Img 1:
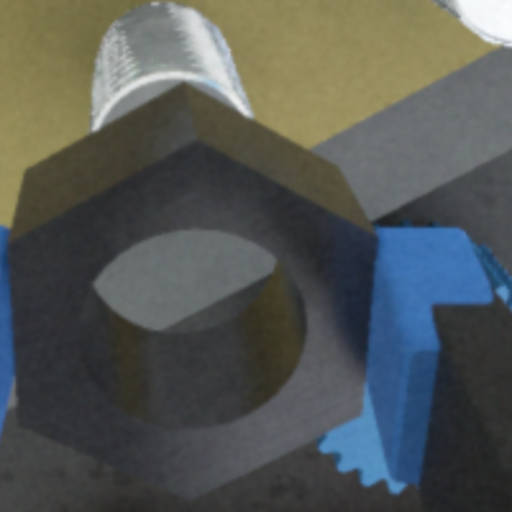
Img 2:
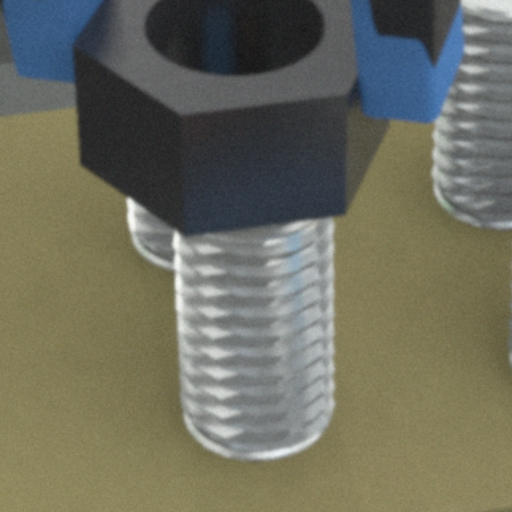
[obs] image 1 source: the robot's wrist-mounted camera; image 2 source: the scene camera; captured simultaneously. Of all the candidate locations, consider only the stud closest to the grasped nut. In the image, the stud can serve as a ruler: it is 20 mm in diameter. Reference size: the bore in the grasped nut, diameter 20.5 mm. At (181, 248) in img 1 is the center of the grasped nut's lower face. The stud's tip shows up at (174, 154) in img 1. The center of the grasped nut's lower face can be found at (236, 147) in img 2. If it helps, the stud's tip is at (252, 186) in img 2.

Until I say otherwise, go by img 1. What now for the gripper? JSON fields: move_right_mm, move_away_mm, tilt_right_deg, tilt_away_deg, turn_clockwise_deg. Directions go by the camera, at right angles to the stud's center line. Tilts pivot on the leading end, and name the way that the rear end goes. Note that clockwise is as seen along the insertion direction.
{"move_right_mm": 0.4, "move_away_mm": -6.5, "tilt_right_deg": 0, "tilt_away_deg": 0, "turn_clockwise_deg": 0}
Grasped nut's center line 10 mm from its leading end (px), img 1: (188, 295)
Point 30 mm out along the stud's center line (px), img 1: (190, 283)
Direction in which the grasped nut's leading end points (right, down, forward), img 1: [-0.06, -0.36, 0.93]
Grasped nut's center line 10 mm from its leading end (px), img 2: (235, 76)
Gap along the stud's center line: 1.0 cm
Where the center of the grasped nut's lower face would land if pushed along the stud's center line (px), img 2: (238, 218)
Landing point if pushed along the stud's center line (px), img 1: (176, 207)
